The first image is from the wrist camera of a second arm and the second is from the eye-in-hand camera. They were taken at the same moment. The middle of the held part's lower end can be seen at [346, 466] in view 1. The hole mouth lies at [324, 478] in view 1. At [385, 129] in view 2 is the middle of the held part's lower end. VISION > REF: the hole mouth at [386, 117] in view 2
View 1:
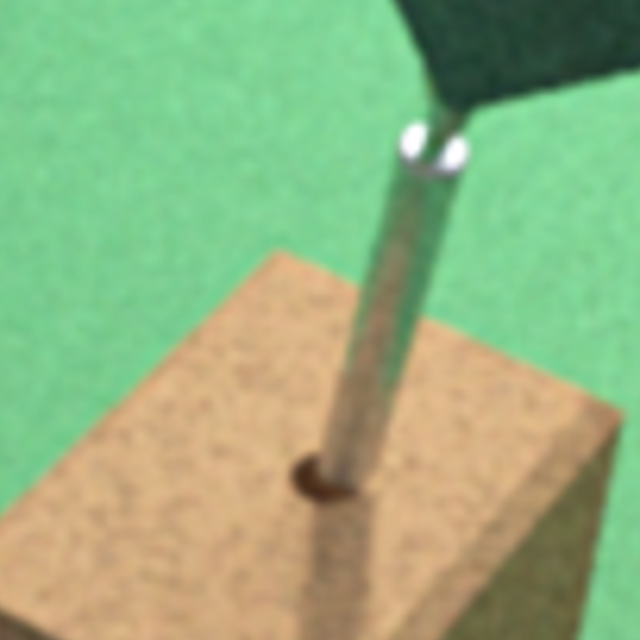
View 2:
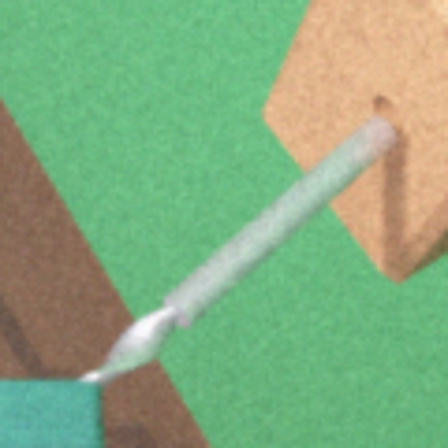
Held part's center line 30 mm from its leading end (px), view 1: [435, 144]
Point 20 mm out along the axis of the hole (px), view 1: [350, 235]
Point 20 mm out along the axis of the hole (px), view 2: [230, 210]
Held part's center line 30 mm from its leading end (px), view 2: [172, 316]
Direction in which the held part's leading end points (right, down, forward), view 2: [0.74, -0.66, 0.11]
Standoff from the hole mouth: 1.3 mm
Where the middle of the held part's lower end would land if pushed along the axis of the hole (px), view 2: [395, 123]
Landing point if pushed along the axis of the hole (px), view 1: [344, 481]
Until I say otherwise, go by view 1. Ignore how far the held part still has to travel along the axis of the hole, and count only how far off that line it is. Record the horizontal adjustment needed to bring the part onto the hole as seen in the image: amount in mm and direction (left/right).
1.3 mm left
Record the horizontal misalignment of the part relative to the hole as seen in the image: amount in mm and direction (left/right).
1.3 mm right
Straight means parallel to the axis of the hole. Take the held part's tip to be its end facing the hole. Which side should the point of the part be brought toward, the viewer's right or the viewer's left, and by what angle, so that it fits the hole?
The viewer's right, 5°
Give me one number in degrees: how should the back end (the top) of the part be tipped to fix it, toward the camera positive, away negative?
-8°
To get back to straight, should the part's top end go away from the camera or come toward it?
Away
